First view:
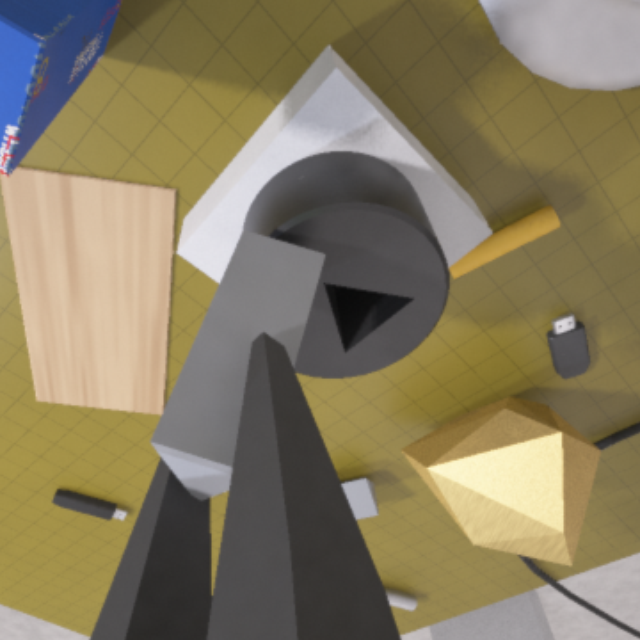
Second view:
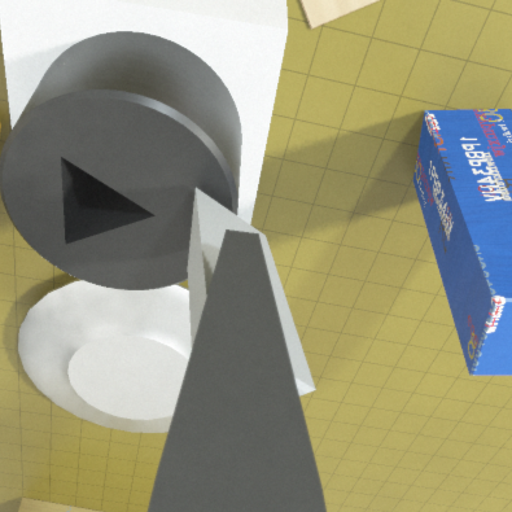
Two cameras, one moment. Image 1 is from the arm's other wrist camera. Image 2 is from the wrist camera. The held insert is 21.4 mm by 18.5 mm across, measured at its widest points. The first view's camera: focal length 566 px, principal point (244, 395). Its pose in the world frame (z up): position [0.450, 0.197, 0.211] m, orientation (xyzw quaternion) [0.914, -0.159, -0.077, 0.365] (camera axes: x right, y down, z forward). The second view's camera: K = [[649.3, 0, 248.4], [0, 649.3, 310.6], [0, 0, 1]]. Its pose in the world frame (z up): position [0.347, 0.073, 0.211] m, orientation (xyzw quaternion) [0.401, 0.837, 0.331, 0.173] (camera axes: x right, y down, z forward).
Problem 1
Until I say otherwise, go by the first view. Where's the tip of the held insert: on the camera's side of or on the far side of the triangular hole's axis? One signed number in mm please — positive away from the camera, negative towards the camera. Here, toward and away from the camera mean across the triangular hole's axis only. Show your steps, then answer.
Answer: The first view: tip at (280, 258), triangular hole at (361, 312)
The second view: tip at (216, 229), triangular hole at (94, 207)
Let g be the gap along the axis, d the offset away from the first view's camera, and s the offset to the right in the first view
s ≈ -19.4 mm
In the first view it looks -18.3 mm out along the axis: 0.6 g + 0.8 d + 0.08 s = -18.3
In the second view it looks -4.9 mm out along the axis: 0.61 g - 0.3 d + 0.73 s = -4.9
Solving: g = 3.6 mm, d = -23.6 mm
So: -23.6
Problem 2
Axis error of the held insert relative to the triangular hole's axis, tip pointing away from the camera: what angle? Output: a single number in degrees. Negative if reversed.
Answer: -5
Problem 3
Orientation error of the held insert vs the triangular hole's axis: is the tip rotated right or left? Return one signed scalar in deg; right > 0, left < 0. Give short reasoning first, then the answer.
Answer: Tip at (280, 258)
50 mm back along its center line: (226, 410)
If it were straight, that would be at (286, 392)
The difference has a component of 64.9 px left
At about 4.96 px/mm, that's 64.9 / 4.96 = 13.1 mm
Its tail end leans asin(13.1 / 50) = 15° that way, so its tip points right
So: 15
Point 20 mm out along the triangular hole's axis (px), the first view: (370, 358)
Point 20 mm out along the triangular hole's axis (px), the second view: (77, 258)
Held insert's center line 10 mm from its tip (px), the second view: (218, 246)
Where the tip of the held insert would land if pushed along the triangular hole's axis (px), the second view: (217, 221)
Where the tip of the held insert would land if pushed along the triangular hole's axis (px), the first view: (279, 251)
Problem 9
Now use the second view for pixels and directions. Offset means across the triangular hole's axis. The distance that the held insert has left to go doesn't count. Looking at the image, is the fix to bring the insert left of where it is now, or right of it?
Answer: The fix is to bring it left.
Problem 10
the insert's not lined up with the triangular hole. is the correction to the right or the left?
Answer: to the left
